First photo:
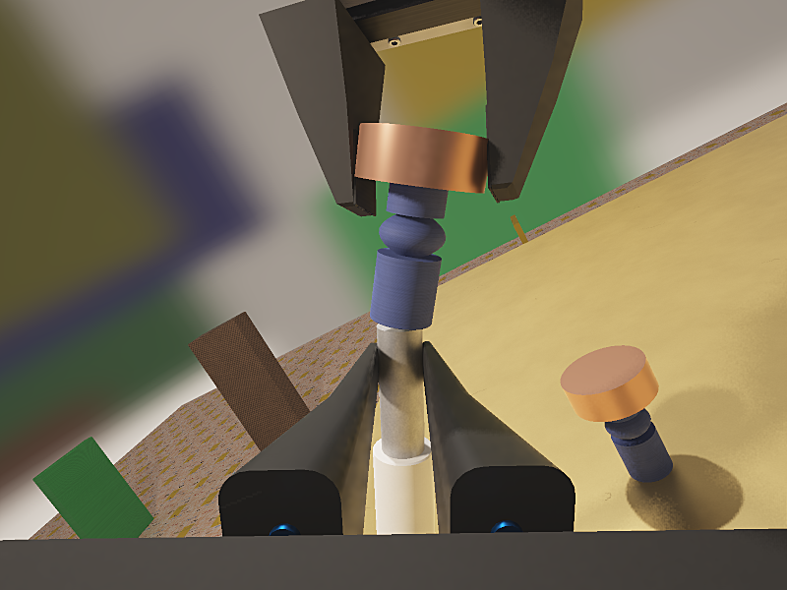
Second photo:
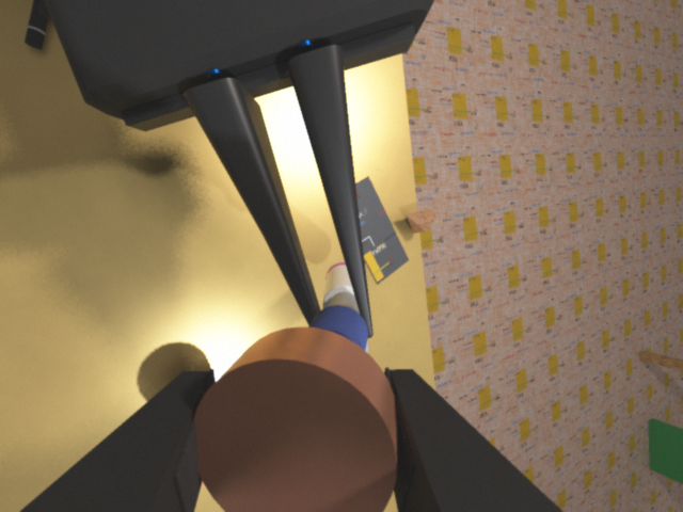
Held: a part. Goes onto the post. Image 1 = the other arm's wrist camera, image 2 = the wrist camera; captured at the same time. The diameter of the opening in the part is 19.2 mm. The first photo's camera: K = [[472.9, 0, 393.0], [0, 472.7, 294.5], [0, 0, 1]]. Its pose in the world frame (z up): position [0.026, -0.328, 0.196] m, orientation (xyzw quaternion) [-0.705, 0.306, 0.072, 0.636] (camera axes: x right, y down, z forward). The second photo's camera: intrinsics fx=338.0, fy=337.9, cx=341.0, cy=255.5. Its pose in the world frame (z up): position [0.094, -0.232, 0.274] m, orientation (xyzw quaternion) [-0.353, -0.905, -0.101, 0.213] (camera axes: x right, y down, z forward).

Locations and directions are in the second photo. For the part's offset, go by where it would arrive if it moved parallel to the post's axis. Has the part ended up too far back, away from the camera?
No
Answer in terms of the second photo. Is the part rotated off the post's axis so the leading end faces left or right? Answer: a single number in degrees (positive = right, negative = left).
9
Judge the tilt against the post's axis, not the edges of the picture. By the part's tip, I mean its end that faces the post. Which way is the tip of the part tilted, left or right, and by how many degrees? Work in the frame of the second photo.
Right, 9 degrees
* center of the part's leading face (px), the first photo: [400, 319]
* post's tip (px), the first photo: [399, 325]
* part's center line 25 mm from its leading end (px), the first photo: [409, 252]
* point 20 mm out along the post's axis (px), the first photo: [397, 274]
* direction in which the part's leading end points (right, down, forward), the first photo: [-0.13, 0.96, 0.26]
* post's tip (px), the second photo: [346, 347]
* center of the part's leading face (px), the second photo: [339, 332]
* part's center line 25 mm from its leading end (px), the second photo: [326, 363]
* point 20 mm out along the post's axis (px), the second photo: [348, 372]
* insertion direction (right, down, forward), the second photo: [-0.01, -0.17, 0.99]
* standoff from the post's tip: 4.9 mm
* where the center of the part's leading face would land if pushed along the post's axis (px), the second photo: [339, 327]
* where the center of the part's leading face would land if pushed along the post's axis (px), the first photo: [401, 332]
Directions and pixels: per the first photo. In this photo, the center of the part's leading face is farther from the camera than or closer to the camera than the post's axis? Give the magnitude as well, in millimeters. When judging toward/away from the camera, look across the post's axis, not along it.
9.1 mm closer
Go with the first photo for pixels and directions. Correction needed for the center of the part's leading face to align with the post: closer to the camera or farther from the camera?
farther
